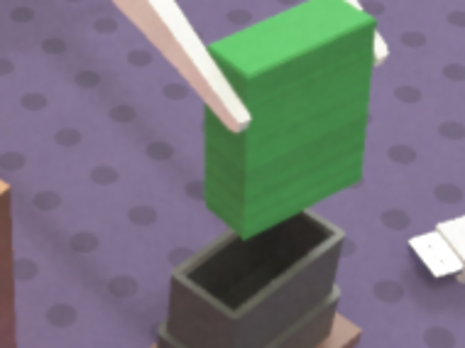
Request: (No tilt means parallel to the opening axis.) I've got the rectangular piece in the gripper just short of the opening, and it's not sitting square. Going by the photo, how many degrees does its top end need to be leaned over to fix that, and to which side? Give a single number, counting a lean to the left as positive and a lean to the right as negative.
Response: -5°

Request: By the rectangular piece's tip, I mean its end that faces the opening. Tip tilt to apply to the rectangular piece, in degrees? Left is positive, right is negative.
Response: +5°

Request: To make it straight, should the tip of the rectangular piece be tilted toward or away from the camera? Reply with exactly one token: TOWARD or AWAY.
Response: AWAY

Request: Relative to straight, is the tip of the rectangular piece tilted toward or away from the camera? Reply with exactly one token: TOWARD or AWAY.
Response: TOWARD

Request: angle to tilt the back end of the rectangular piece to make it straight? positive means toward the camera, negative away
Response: +3°

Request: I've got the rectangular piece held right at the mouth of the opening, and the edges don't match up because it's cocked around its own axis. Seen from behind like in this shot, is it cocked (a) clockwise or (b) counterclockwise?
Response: a

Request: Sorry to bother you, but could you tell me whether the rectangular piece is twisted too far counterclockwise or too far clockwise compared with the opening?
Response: Clockwise

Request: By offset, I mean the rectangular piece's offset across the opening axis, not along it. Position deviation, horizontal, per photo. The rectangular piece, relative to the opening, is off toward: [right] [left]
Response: Right

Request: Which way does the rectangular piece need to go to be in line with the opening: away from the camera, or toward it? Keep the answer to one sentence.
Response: It needs to go toward the camera.

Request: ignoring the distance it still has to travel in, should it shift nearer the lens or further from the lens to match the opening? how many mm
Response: nearer the lens, 8.6 mm

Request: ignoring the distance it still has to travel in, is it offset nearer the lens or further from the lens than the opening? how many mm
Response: further from the lens, 8.6 mm
